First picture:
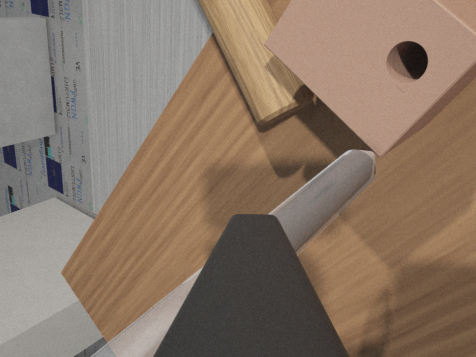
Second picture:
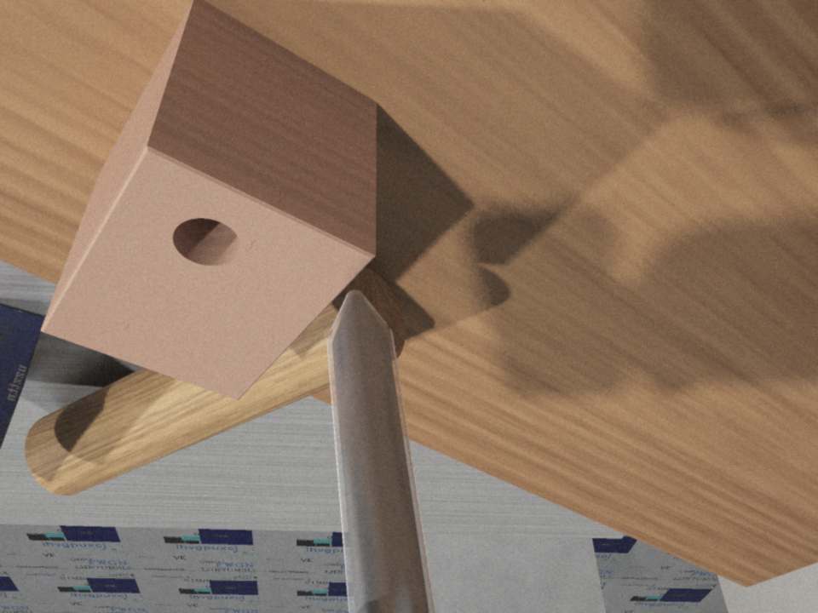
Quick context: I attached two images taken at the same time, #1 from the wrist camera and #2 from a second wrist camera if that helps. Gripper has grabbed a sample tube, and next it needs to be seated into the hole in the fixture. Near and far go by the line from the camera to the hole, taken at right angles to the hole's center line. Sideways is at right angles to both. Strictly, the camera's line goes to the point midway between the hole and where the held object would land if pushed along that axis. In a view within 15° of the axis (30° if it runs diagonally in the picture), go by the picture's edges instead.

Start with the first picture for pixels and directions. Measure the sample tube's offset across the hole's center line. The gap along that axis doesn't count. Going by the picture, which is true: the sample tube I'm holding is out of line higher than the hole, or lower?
lower
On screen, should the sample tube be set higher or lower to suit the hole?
higher
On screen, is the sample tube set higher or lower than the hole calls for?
lower
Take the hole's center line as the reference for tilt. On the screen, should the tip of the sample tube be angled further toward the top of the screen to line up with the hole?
No
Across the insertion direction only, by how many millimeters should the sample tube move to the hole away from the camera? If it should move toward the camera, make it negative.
-17.3 mm
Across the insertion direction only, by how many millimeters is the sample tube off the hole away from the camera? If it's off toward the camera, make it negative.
+17.3 mm
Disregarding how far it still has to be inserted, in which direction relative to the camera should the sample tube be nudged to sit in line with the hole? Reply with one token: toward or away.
toward
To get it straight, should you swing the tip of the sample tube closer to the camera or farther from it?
farther
